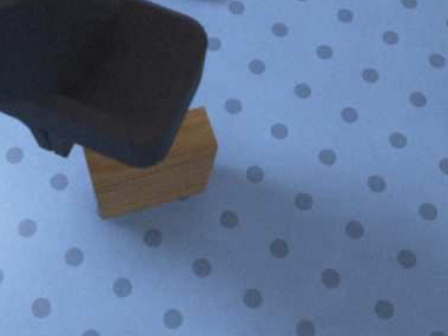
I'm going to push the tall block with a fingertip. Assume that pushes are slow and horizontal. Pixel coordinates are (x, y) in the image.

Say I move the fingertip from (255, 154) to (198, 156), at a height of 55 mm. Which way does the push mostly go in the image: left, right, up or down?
left

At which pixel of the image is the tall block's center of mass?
(148, 167)

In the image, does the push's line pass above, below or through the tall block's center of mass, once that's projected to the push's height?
Through it

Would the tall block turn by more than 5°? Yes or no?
No
